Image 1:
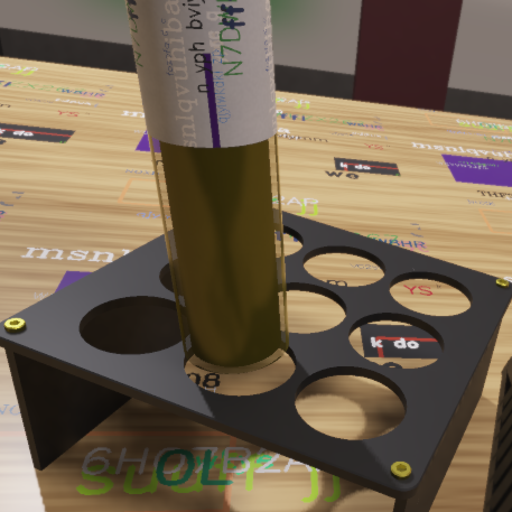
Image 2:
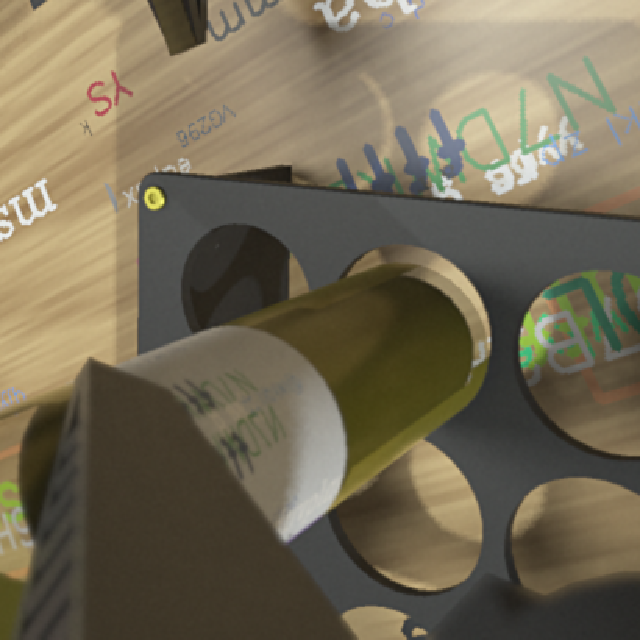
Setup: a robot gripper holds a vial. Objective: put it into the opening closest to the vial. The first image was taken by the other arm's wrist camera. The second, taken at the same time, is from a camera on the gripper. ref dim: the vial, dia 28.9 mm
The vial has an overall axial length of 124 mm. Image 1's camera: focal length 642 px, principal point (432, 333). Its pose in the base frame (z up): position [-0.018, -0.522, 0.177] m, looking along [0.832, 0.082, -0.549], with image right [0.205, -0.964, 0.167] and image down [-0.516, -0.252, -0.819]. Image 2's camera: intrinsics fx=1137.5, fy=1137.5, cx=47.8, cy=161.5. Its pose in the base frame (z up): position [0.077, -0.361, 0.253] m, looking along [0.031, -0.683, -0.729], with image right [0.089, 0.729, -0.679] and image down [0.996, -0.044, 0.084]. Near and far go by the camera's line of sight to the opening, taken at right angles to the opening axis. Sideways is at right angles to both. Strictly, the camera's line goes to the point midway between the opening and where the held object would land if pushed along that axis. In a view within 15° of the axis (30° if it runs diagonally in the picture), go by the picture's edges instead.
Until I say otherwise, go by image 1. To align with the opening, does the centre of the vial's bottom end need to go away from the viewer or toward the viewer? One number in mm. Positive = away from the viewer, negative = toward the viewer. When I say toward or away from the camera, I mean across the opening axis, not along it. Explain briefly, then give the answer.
Image 1: tip at (237, 346), opening at (241, 360)
Image 2: tip at (407, 341), opening at (405, 328)
Let g be the gap along the axis, d the offset away from image 1's camera, and s the offset to the right in image 1
s ≈ -1.0 mm
In image 1 it looks 4.1 mm out along the axis: 0.8 g + 0.61 d = 4.1
In image 2 it looks 2.2 mm across the axis (down is positive): 1.0 d + 0.03 s = 2.2
Solving: g = 3.4 mm, d = 2.2 mm
Answer: -2.2

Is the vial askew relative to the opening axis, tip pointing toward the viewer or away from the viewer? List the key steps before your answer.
If it were straight, the vial would be seen about 54° from end-on
It's seen about 56° from end-on
Its back end leans 56 - 54 = 2° away from the viewer, so its tip points toward the viewer
Answer: toward

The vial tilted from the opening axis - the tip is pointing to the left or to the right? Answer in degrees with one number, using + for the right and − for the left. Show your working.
Tip at (237, 346)
50 mm back along its center line: (219, 177)
If it were straight, that would be at (238, 180)
The difference has a component of 19.1 px to the left
At about 4.31 px/mm, that's 19.1 / 4.31 = 4.4 mm
Its back end leans asin(4.4 / 50) = 5° that way, so its tip points to the right
Answer: 5
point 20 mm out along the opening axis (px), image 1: (241, 301)
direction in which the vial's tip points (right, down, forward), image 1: [-0.07, 0.84, 0.54]
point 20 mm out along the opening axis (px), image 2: (352, 351)
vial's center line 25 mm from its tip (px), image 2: (351, 372)
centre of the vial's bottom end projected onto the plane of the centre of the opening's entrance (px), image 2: (415, 338)
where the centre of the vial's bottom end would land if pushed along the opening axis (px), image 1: (237, 356)
